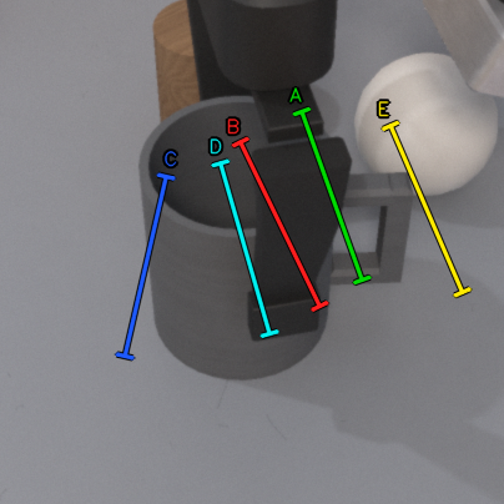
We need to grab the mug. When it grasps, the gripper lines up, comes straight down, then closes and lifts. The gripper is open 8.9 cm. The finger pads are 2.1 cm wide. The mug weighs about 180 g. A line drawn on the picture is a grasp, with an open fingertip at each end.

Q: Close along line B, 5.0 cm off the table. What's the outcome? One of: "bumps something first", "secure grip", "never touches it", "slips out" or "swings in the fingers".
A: secure grip
